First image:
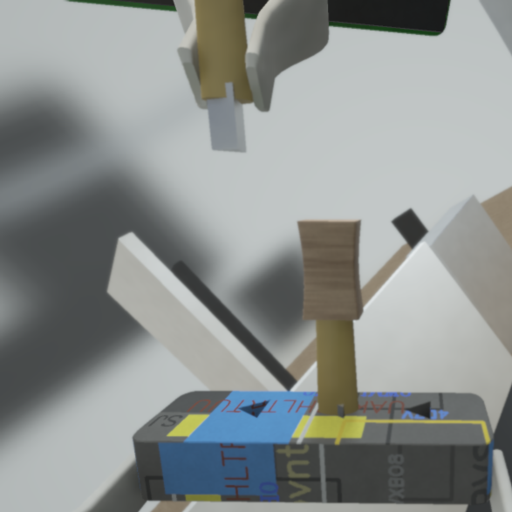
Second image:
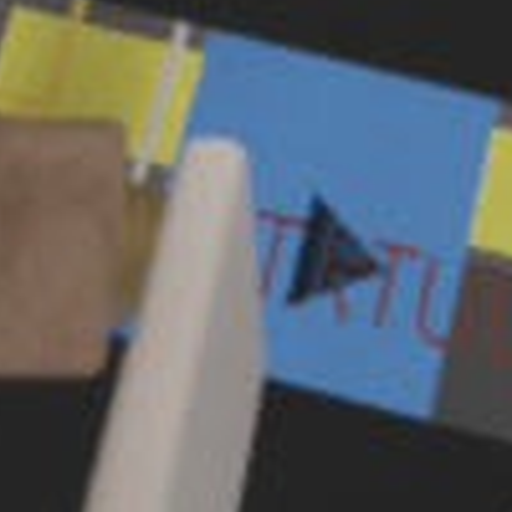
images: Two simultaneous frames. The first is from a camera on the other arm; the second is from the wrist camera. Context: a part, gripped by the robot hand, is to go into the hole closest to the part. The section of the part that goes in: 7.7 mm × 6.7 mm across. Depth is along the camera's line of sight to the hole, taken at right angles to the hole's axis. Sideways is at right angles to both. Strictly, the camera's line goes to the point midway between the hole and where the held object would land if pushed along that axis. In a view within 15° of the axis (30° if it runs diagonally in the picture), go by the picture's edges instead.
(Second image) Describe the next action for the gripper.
Turn the part 13° clockwise, as seen from its tail end. Then guide it straight in.
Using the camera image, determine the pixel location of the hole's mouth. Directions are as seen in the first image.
(255, 408)
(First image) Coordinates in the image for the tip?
(232, 150)
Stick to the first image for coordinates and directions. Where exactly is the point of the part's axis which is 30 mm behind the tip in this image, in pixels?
(219, 9)
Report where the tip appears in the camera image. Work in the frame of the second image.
(146, 249)
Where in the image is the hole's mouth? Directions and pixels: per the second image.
(328, 255)
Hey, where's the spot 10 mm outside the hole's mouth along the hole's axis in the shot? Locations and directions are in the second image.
(309, 255)
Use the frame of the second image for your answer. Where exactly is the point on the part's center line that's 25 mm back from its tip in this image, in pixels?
(14, 246)
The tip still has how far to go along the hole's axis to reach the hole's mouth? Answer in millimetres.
66.6 mm
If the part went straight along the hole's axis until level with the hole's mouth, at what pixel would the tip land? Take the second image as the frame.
(328, 254)
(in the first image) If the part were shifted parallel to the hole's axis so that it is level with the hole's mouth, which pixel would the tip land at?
(255, 408)
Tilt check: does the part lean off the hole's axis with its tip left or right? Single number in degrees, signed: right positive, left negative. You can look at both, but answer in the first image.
0
